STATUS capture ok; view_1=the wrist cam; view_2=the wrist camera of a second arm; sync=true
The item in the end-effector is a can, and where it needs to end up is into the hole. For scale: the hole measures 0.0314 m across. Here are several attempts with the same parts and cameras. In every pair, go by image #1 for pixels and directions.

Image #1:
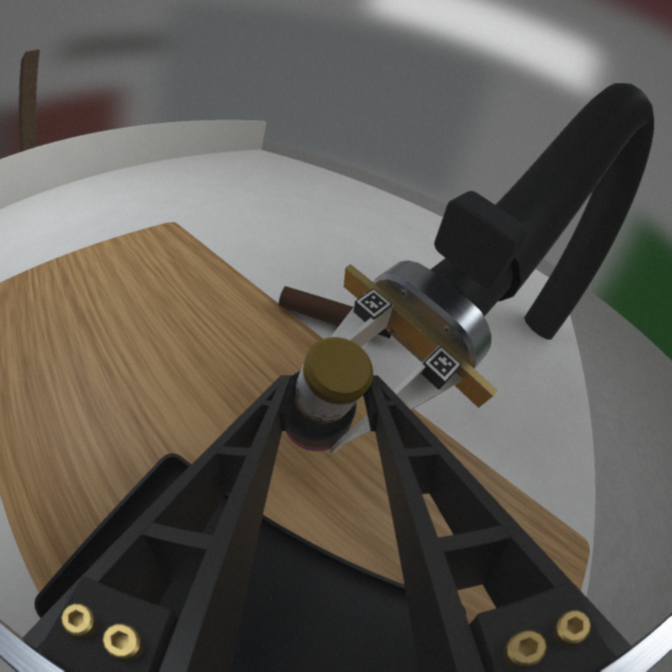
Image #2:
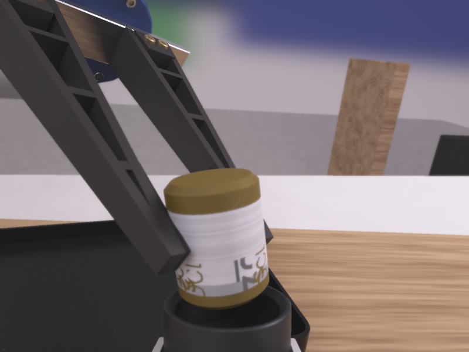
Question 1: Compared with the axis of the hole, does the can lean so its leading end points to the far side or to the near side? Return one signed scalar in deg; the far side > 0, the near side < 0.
-1
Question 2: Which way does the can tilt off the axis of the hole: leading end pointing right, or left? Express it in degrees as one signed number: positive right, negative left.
-11
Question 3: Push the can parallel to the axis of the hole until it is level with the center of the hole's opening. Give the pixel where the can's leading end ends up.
x=321, y=401
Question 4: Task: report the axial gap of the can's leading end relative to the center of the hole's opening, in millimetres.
4.6 mm

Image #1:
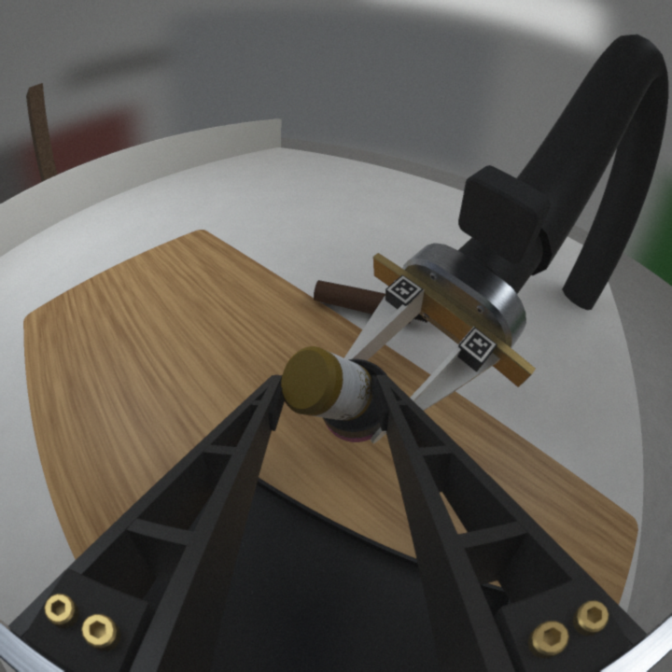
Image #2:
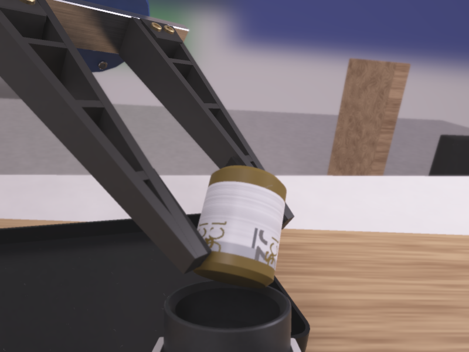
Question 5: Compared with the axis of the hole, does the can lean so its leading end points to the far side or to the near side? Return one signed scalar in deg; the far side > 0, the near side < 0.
6
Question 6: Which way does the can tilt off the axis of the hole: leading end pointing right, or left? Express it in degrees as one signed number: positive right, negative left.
28
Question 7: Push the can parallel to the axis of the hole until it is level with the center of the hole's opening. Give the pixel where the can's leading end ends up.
x=350, y=396
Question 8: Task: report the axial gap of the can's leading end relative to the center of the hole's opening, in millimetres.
5.6 mm
